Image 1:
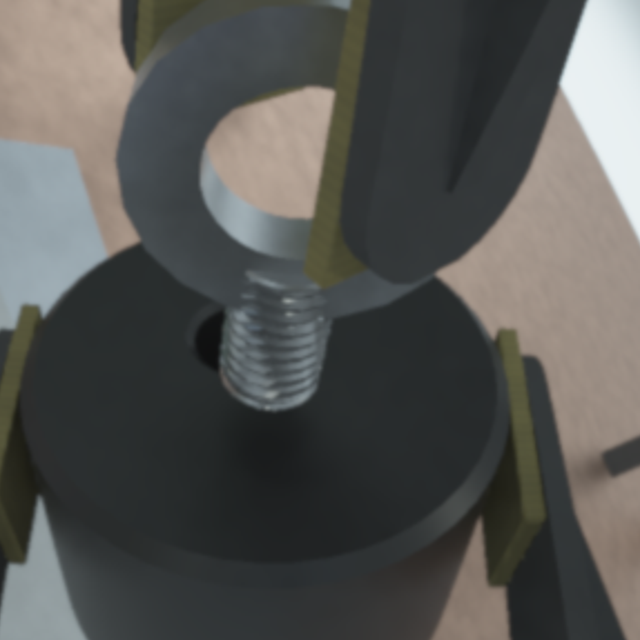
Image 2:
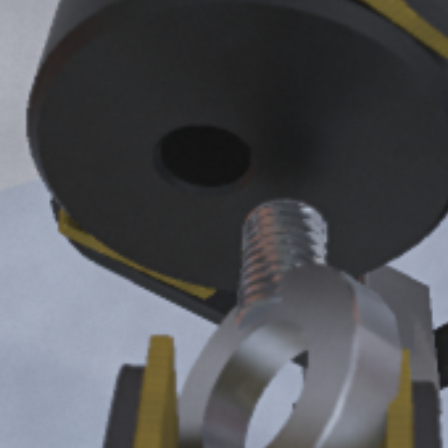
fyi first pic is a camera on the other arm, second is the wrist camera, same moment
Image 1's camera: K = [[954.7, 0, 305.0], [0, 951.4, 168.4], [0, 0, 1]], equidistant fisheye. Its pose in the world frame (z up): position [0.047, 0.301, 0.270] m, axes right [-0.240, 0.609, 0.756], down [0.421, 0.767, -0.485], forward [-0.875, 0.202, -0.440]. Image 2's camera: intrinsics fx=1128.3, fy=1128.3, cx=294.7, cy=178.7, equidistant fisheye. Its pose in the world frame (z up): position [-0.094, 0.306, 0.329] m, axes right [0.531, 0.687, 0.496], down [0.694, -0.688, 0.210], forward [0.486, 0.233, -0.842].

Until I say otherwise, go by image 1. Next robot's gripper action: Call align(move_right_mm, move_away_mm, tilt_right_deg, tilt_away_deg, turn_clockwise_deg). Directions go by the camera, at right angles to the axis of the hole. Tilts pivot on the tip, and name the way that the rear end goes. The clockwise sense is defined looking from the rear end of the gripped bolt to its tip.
align(-2.9, 10.8, -4, -3, 0)
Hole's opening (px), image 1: [243, 335]
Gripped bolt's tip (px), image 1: [268, 376]
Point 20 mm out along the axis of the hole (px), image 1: [246, 193]
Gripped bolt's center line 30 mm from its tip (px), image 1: [310, 117]
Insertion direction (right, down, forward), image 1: [-0.06, 0.81, 0.59]
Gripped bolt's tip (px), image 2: [285, 226]
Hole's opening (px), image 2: [204, 161]
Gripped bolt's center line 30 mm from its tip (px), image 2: [273, 435]
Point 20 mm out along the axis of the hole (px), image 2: [185, 296]
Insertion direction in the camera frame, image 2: [0.05, -0.74, 0.67]
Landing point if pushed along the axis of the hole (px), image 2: [287, 192]
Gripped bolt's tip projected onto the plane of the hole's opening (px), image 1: [267, 410]
